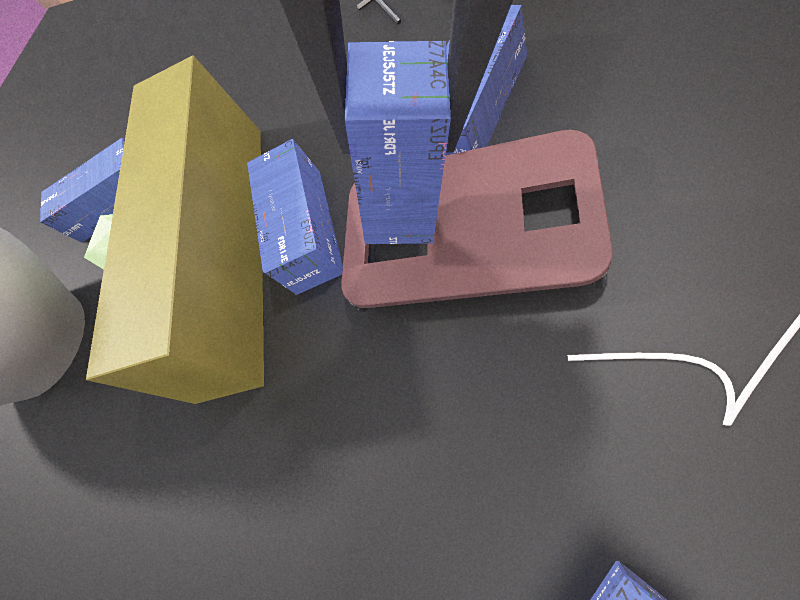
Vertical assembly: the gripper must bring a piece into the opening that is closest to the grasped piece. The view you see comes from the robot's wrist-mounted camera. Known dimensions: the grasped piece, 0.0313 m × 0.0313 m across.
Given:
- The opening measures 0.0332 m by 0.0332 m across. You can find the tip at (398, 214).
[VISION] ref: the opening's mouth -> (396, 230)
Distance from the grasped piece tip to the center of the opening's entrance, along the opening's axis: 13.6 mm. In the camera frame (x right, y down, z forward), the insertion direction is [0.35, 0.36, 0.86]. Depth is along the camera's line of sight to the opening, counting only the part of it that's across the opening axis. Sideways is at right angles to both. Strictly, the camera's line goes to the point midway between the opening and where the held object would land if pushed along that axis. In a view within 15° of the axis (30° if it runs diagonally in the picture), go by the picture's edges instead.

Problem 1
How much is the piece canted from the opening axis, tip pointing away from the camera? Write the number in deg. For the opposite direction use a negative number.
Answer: 12

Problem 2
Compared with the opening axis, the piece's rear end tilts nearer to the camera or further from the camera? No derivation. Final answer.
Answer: nearer

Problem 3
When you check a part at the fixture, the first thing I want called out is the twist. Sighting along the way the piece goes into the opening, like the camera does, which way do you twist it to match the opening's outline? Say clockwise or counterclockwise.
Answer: clockwise

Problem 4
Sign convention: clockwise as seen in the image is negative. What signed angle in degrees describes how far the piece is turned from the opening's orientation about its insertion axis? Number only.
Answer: 2

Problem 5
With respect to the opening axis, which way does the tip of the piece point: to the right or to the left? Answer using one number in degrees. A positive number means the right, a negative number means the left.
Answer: -16

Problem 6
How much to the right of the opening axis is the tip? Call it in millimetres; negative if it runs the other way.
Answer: 5.2

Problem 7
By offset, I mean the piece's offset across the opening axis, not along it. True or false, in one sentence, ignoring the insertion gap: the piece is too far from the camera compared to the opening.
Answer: False, it is not too far from the camera.
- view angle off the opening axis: 37°
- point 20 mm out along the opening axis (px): (381, 209)
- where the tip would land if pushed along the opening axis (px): (408, 229)
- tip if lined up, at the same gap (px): (386, 216)
